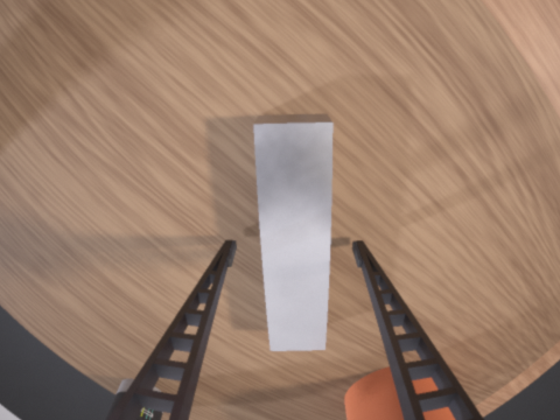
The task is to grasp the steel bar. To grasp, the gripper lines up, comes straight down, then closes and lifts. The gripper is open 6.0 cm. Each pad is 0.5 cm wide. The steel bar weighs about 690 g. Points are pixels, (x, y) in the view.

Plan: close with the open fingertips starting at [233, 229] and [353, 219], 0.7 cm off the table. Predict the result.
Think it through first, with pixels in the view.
Way in: clear.
The fingers overlap it by 1.4 cm from their tips.
Width at the pads: 3.2 cm
Once gripped, the pads press on it head-on.
Weight: about 690 g
Center of mass: [295, 250], 1.3 cm horizontally from the middle of where it's gripped
The pads can hold that.
Answer: It's held firmly, and lifts cleanly.
